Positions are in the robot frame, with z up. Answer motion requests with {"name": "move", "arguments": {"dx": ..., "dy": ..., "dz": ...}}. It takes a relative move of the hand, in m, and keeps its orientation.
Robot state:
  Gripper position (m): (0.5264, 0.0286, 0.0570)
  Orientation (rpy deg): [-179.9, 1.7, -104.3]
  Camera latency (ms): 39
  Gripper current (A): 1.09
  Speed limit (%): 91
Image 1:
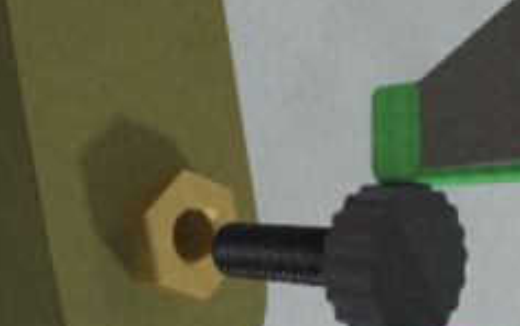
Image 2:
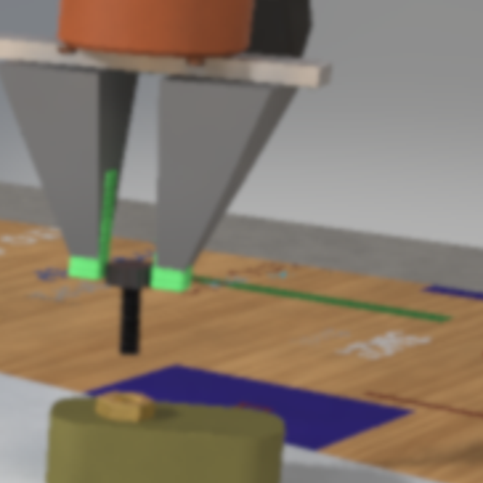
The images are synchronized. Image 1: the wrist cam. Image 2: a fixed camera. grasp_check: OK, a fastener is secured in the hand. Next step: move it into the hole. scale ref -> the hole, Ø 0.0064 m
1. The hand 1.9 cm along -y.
{"name": "move", "arguments": {"dx": 0.0000, "dy": -0.0190, "dz": 0.0000}}
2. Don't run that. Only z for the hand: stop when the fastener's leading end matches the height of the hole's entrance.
{"name": "move", "arguments": {"dx": 0.0000, "dy": 0.0000, "dz": -0.0114}}
